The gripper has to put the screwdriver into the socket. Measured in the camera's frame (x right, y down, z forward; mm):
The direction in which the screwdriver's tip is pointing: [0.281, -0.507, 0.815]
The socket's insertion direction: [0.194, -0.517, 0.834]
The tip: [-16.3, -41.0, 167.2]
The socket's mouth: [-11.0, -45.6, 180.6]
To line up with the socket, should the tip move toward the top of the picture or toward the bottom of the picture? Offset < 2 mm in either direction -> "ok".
Down

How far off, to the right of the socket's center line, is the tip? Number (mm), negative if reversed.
-3

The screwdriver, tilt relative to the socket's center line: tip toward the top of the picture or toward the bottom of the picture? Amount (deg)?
0°

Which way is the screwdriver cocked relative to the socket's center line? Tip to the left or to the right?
Right
